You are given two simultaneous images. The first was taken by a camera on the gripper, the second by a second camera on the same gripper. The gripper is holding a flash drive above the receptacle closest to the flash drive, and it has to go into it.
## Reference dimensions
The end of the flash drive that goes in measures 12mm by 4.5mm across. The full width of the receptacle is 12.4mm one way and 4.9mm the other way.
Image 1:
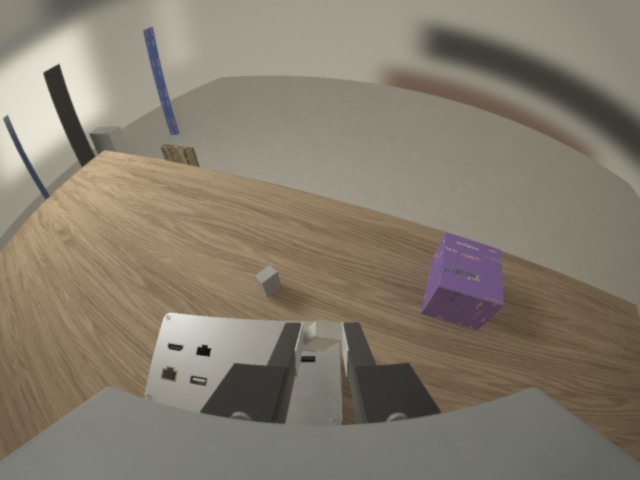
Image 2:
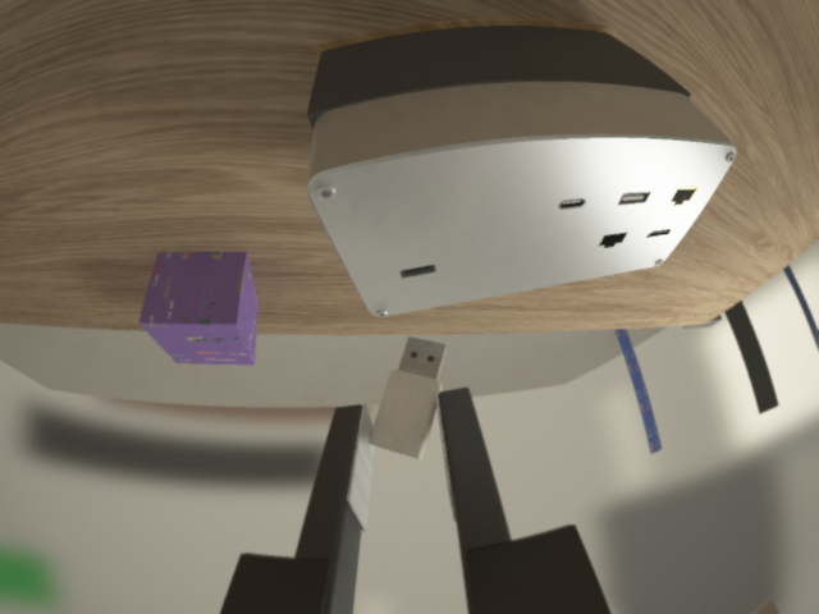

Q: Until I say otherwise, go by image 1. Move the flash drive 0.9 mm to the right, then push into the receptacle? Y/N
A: No. That move goes the wrong way. Swing the flash drive's back end 23 degrees to the left and 8 degrees away from the viewer, pivoting on its leading end. Shift the flash drive 0.9 mm to the left. Then guide it straight in.
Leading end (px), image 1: [305, 347]
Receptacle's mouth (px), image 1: [306, 359]
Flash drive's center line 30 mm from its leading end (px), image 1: [325, 332]
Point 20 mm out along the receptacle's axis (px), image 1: [304, 350]
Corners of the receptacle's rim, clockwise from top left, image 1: [298, 355], [315, 356], [315, 362], [297, 362]
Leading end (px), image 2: [427, 342]
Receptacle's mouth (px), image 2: [418, 271]
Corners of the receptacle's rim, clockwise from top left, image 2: [399, 270], [435, 264], [435, 271], [401, 278]
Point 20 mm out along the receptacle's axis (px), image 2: [427, 322]
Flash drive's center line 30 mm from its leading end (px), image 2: [400, 435]
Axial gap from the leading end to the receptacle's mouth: 26.7 mm
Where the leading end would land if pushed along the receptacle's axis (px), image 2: [415, 271]
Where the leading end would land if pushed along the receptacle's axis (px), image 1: [308, 359]
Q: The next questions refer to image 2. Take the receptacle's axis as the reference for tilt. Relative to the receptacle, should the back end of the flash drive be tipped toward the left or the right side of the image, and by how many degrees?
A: Toward the right side, 24 degrees
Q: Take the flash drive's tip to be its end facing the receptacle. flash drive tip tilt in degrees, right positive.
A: 24
